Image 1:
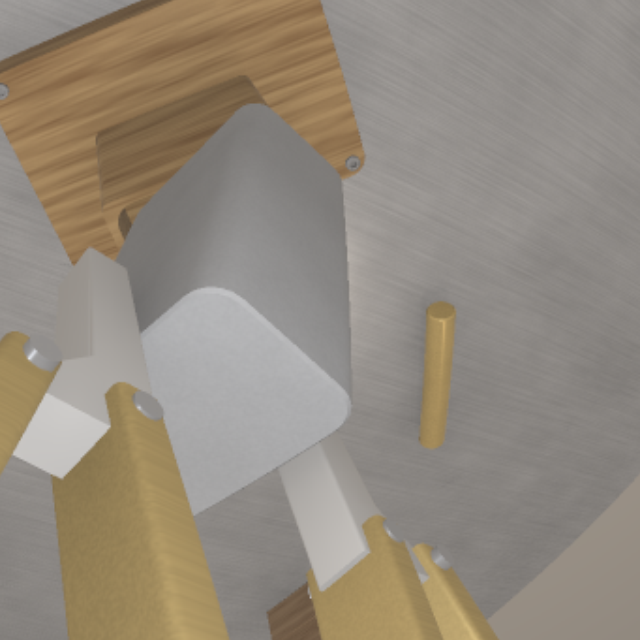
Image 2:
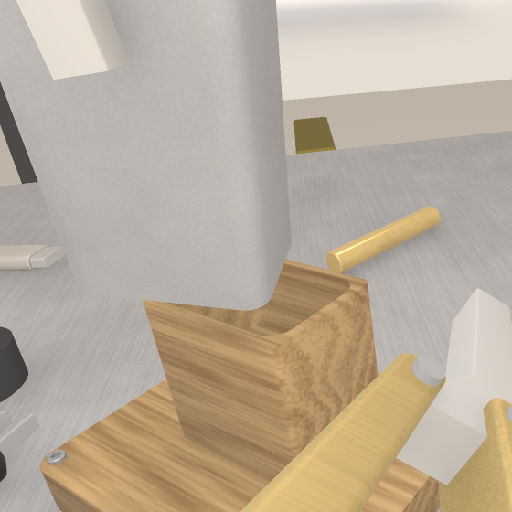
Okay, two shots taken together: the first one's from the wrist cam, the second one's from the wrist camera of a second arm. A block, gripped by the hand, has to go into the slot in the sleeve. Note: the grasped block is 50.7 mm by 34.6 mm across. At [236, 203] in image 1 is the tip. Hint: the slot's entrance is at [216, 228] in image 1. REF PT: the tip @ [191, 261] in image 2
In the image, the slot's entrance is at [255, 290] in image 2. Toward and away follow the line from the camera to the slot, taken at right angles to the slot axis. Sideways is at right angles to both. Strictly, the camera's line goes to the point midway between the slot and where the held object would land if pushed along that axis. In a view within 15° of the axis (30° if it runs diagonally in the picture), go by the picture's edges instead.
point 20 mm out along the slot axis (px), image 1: [229, 266]
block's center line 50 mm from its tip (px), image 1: [212, 310]
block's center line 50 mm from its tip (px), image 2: [157, 95]
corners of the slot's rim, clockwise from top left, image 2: [151, 297], [241, 251], [359, 282], [275, 340]
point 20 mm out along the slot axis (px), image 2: [243, 229]
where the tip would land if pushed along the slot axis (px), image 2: [202, 304]
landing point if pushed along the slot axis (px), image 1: [226, 179]
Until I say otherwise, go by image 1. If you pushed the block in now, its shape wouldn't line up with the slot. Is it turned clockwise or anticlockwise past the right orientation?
It's turned anticlockwise past it.
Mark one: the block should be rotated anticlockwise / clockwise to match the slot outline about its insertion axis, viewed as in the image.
clockwise
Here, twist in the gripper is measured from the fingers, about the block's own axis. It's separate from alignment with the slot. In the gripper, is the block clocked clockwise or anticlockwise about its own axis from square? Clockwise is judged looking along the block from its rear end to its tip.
clockwise
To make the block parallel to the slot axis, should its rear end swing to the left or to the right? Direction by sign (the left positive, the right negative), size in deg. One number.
-15
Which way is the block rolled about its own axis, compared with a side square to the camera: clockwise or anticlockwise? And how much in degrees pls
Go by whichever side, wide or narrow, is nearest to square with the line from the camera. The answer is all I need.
clockwise, 32°
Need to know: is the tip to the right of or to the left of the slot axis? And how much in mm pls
right, 7.6 mm
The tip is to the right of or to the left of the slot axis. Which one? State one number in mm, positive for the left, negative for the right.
-7.6
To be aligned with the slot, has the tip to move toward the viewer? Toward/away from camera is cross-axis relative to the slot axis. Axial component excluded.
no
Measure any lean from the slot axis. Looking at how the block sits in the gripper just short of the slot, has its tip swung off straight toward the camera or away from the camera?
Its tip has swung 8° away from the camera.
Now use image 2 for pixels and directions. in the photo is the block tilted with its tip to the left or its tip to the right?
left
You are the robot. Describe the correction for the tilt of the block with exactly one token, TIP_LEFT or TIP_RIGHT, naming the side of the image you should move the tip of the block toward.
TIP_RIGHT
